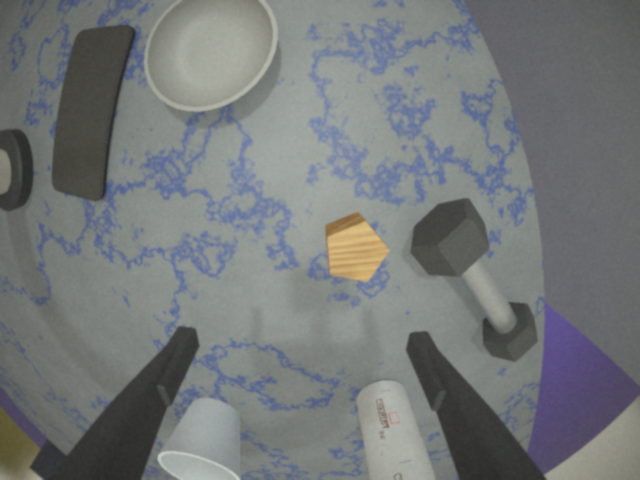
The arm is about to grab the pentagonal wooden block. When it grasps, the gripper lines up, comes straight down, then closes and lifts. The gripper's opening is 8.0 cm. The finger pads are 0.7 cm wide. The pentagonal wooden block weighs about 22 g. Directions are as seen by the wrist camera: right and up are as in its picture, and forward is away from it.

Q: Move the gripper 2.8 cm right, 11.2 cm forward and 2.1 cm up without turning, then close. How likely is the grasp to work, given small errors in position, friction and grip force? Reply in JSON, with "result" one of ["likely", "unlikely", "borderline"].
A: {"result": "likely"}

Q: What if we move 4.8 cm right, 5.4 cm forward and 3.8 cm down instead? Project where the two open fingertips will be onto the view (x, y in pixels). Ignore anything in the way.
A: (322, 371) and (450, 362)

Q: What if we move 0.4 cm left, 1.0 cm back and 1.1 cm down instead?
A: (182, 371) and (403, 378)

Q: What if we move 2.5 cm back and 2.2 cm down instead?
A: (178, 419) and (421, 424)

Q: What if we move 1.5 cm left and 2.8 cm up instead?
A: (160, 265) and (370, 271)

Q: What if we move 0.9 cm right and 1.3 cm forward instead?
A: (230, 329) and (417, 329)

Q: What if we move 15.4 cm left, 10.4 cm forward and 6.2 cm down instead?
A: (106, 346) and (177, 360)

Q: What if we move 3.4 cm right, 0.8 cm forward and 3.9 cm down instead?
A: (290, 417) and (460, 403)

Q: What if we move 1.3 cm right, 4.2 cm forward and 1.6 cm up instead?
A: (253, 281) and (408, 283)
